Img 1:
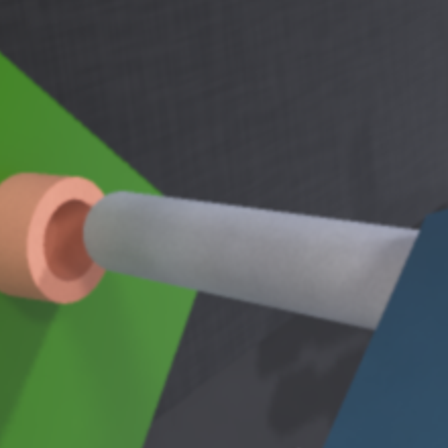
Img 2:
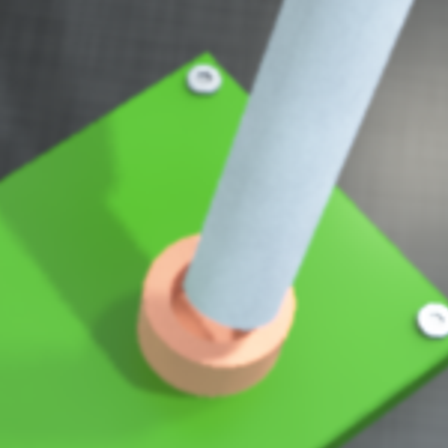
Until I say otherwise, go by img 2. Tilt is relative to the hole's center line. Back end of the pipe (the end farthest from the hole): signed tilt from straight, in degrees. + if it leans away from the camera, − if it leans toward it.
22°

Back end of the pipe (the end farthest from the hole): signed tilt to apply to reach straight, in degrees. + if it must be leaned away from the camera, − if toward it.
-22°

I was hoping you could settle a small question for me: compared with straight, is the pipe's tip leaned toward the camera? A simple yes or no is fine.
Yes

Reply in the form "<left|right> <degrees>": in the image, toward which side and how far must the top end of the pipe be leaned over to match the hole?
left 4

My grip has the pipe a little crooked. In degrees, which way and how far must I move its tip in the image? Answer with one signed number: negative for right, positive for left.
-4°

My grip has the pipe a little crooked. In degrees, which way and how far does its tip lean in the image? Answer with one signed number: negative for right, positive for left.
4°

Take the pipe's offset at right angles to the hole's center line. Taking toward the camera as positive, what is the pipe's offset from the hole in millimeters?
4 mm

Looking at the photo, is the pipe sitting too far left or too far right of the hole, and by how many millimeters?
Too far right, 2 mm

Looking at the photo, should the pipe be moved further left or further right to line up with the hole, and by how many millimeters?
Further left, 2 mm

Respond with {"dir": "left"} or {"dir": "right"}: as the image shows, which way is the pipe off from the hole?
{"dir": "right"}
